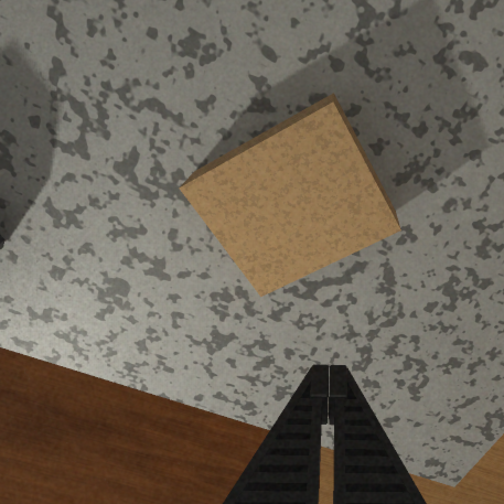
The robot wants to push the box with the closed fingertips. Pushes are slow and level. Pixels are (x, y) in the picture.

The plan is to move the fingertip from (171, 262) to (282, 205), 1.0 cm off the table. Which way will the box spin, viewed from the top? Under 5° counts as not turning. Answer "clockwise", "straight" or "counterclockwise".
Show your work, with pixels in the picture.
In the picture, it goes mostly right.
The center of mass is at (295, 200).
The push's line passes through the center of mass.
Pushing right, through the center of mass, slides it with almost no turn.
Answer: straight
